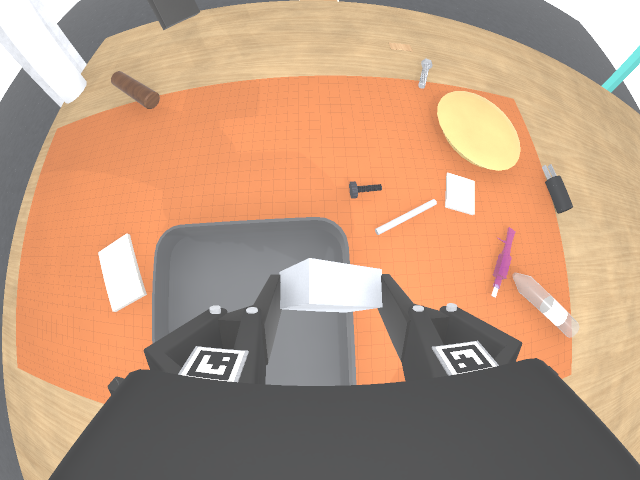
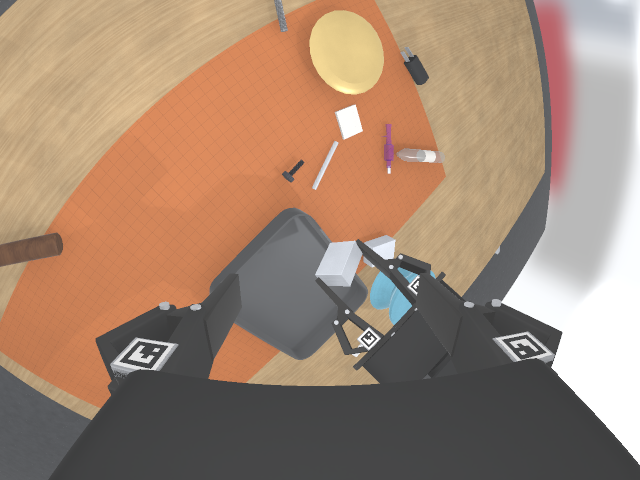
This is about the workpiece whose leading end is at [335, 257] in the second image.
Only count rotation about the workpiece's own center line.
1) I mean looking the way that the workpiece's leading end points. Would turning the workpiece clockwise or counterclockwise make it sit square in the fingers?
counterclockwise
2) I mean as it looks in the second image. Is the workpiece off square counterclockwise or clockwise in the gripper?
counterclockwise
